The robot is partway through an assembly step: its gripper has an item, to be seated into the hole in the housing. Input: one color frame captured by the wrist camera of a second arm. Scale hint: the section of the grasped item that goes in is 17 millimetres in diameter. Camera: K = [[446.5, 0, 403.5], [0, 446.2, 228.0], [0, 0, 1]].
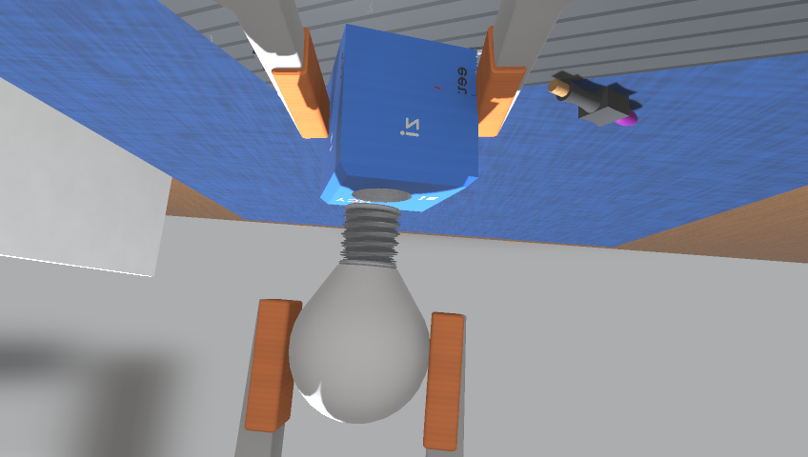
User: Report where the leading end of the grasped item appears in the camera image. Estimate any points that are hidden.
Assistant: (373,208)
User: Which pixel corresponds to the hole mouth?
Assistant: (381,195)
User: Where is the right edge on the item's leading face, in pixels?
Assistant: (399,210)
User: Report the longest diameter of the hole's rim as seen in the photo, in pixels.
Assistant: 60
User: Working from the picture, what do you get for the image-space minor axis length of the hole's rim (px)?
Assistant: 14
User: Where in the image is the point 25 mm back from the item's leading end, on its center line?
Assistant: (365,295)
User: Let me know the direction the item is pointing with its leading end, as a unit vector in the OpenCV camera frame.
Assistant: [0.08, -0.99, 0.14]
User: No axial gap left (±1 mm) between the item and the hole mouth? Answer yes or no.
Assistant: no
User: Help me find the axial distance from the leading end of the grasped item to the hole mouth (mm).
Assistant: 5.4
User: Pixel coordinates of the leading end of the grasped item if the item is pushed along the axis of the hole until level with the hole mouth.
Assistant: (373,190)
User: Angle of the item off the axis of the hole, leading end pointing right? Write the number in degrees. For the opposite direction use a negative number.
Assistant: +3.2
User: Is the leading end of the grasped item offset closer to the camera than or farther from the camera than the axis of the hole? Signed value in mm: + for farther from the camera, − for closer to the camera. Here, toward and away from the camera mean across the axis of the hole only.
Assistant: -6.6
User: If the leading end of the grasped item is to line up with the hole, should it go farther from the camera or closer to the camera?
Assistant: farther
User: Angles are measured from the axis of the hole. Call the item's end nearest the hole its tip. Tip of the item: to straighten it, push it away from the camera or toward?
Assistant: Away
